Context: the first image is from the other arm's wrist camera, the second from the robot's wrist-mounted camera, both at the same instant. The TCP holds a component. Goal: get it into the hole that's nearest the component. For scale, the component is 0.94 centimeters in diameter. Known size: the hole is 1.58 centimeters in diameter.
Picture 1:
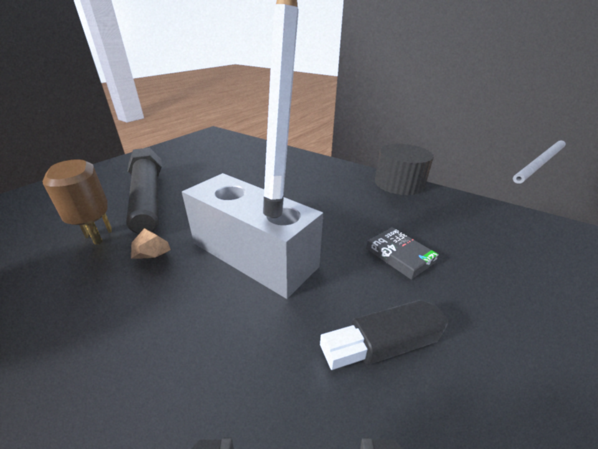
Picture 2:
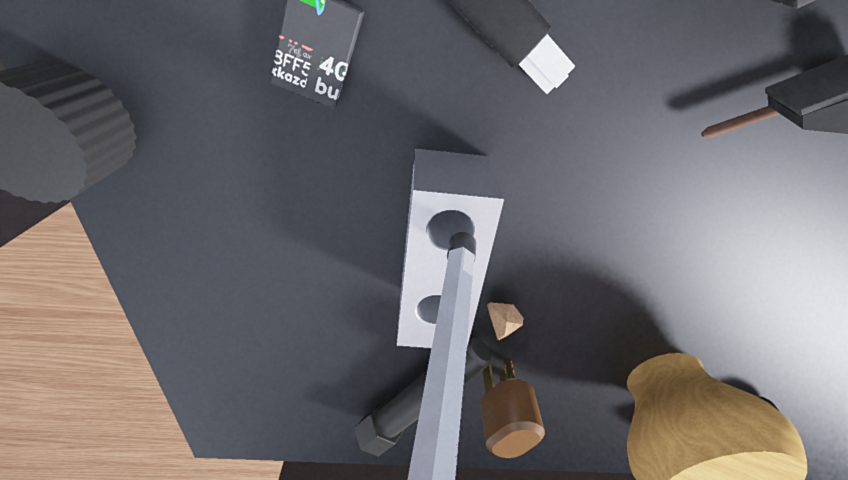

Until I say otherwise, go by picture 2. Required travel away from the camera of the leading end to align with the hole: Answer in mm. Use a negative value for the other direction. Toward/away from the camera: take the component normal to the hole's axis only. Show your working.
Picture 2: leading end at [463, 242], hole at [450, 230]
Picture 1: leading end at [272, 214], hole at [283, 215]
Let g be the gap along the axis, d the offset away from picture 2's camera, and s the offset to the right in picture 2
s ≈ 3.8 mm
In picture 2 it looks 4.3 mm out along the axis: 0.54 g + 0.84 d - 0.02 s = 4.3
In picture 1 it looks 0.5 mm out along the axis: 0.84 g + 0.23 d - 0.5 s = 0.5
Solving: g = 1.7 mm, d = 4.1 mm
Final answer: -4.1

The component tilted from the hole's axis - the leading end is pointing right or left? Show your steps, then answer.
Leading end at [463, 242]
50 mm back along its center line: [447, 357]
If it were straight, that would be at [480, 360]
The difference has a component of 32.1 px left
At about 4.22 px/mm, that's 32.1 / 4.22 = 7.6 mm
Its rear end leans asin(7.6 / 50) = 9° that way, so its leading end points right
Final answer: Right

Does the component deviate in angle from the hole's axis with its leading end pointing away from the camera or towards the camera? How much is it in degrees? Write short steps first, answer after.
If it were straight, the component would be seen about 35° from end-on
It's seen about 34° from end-on
Its rear end leans 35 - 34 = 1° towards the camera, so its leading end points away from the camera
Final answer: Away, 1°
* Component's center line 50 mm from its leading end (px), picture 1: [280, 102]
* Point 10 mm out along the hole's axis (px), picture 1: [283, 197]
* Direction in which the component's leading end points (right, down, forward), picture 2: [0.16, -0.54, 0.82]
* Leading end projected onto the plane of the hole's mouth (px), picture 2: [462, 239]
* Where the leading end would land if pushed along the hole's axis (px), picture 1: [272, 217]

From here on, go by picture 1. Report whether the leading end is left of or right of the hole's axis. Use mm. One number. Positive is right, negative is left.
-5.4

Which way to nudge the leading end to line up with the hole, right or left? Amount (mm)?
Right, 5.4 mm

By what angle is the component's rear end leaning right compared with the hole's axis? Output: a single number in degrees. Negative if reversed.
6

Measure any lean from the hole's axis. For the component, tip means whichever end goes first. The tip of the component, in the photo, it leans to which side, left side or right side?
left
